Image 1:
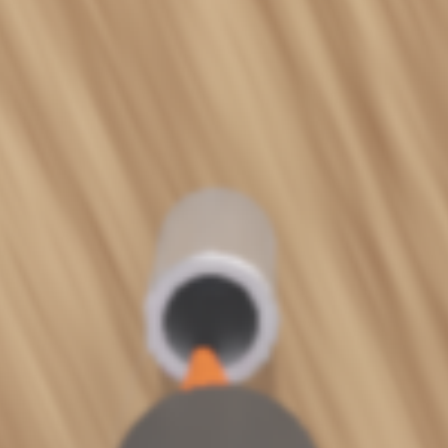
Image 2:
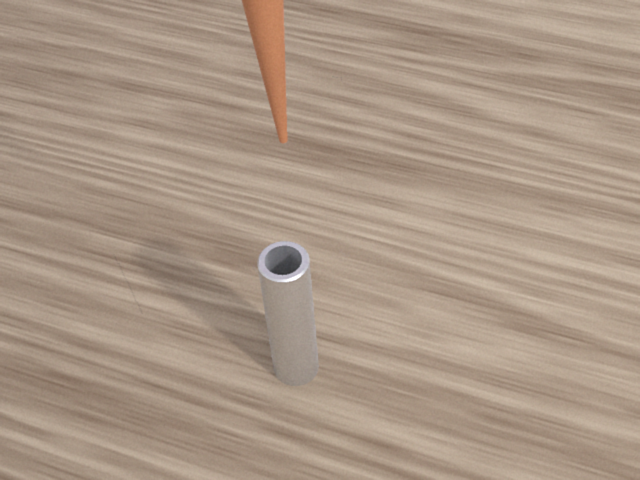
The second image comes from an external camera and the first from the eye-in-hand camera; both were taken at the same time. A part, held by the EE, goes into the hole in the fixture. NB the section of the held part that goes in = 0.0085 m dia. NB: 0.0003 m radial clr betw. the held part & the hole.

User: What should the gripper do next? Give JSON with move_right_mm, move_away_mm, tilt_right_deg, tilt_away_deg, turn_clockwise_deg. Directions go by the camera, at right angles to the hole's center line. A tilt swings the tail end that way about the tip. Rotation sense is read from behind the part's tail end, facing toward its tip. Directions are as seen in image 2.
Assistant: {"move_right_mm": -3.0, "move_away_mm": 3.6, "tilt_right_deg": 2, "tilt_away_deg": 1, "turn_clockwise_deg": 0}
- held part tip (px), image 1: (203, 359)
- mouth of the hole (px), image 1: (210, 322)
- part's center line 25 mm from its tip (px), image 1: (210, 426)
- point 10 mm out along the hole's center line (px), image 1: (209, 341)
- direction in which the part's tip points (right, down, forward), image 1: [-0.03, -0.17, 0.98]
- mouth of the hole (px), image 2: (283, 260)
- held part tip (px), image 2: (283, 140)
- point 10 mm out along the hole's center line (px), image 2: (280, 233)
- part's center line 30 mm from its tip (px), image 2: (266, 25)
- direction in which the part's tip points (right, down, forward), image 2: [0.07, 0.62, 0.78]
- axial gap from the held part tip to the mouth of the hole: 43.5 mm
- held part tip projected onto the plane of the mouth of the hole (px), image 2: (297, 270)
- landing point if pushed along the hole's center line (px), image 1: (210, 271)
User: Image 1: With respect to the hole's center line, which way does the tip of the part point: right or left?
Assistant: left
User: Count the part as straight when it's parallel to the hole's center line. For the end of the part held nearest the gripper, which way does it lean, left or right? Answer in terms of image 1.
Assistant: right
